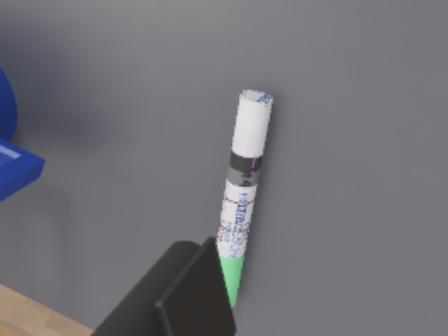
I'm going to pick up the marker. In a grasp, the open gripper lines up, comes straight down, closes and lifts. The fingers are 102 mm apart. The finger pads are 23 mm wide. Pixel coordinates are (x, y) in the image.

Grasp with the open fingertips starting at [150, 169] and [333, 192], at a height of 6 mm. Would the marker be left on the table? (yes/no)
no
